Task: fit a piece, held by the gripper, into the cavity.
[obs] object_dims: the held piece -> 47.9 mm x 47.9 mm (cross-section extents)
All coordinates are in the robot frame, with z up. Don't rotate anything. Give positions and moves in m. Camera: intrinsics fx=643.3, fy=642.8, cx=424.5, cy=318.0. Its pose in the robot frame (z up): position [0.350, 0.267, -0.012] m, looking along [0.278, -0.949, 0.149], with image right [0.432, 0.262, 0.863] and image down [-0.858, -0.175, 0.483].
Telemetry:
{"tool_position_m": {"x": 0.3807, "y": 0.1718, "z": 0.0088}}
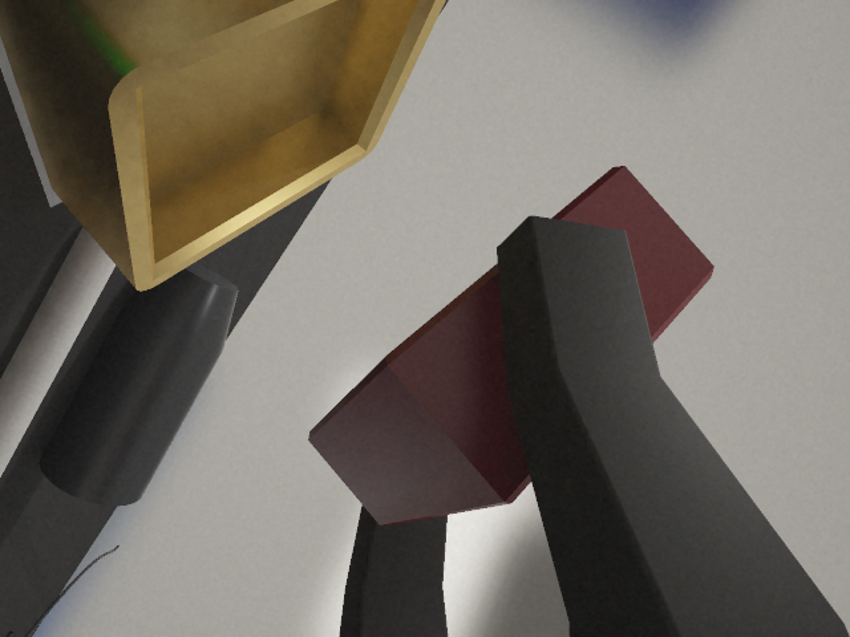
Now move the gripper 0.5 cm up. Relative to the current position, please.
{"x": 0.0000, "y": 0.0000, "z": 0.0050}
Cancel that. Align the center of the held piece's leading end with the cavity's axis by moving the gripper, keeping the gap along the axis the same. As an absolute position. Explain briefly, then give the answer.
Now at {"x": 0.3807, "y": 0.1718, "z": 0.0088}
Move by {"x": 0.0000, "y": -0.0002, "z": 0.0000}
x: 0.3807 + 0.0000 = 0.3807
y: 0.1718 - 0.0002 = 0.1716
z: 0.0088 + 0.0000 = 0.0088
Final answer: {"x": 0.3807, "y": 0.1716, "z": 0.0088}
